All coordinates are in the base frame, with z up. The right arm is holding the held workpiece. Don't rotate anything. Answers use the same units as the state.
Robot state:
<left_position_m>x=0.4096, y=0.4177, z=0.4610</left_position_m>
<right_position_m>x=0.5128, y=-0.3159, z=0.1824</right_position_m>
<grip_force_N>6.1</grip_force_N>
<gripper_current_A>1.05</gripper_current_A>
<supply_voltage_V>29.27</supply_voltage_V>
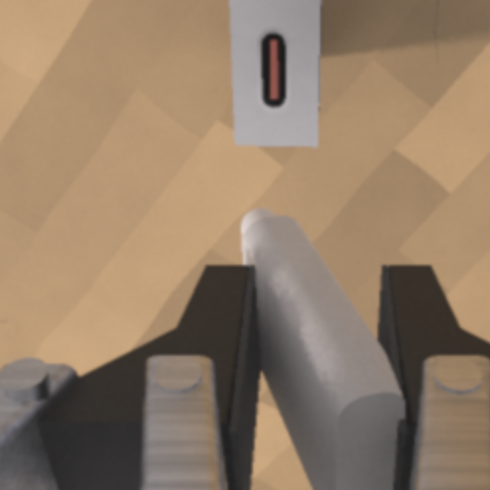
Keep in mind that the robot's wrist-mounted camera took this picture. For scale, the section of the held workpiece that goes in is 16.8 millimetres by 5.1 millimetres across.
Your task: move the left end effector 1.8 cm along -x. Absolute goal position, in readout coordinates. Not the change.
x=0.3916, y=0.4177, z=0.4610
